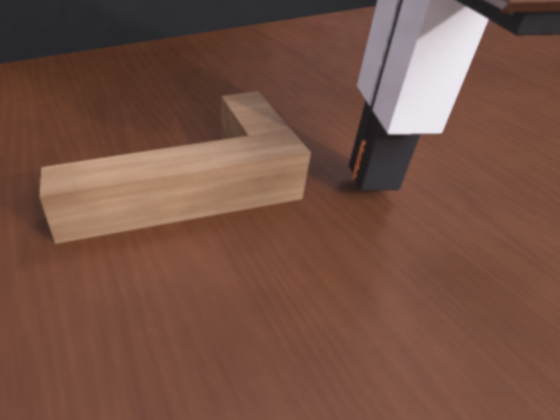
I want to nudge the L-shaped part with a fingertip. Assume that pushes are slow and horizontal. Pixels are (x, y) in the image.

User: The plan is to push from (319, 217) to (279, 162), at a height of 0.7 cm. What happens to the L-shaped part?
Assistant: It slides, and turns counterclockwise by about 25° (seen from above).
